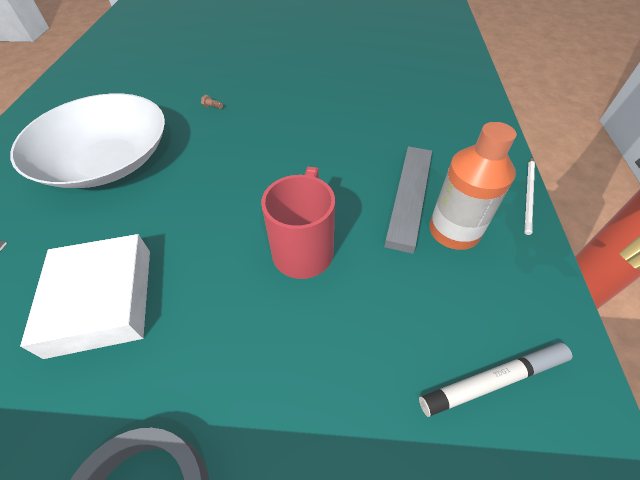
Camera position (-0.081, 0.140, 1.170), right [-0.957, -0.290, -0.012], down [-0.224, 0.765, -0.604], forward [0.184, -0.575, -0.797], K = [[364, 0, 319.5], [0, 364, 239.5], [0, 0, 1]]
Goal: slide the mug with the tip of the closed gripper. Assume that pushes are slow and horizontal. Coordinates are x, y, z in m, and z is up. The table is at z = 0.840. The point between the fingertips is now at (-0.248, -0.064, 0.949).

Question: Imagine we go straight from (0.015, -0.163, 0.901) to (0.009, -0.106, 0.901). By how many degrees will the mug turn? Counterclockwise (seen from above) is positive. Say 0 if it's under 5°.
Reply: 0
